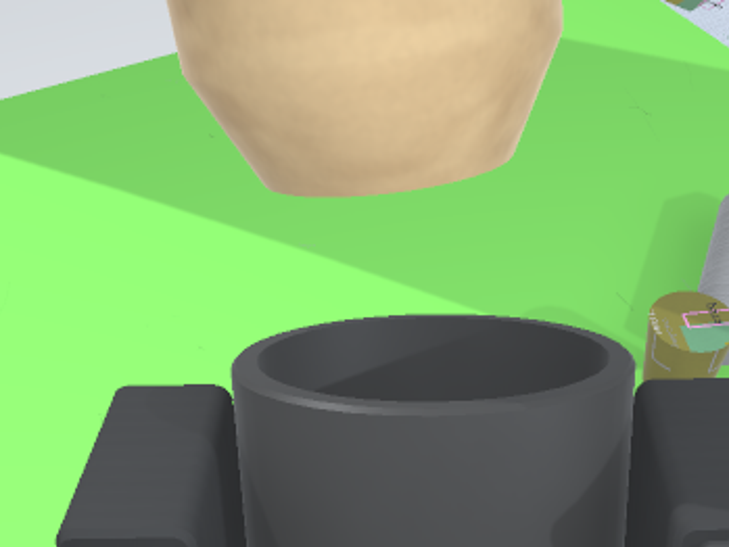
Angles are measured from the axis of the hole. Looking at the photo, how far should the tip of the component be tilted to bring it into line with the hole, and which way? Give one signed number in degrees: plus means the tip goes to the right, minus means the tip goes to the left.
-6°

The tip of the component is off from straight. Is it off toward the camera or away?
away

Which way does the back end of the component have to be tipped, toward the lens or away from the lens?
Away from the lens

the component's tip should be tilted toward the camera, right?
yes

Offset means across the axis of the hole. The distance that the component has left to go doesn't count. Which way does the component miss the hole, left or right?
left

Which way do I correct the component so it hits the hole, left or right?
right

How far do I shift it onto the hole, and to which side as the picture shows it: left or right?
3 mm to the right

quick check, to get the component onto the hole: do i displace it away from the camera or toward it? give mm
toward the camera, 2 mm
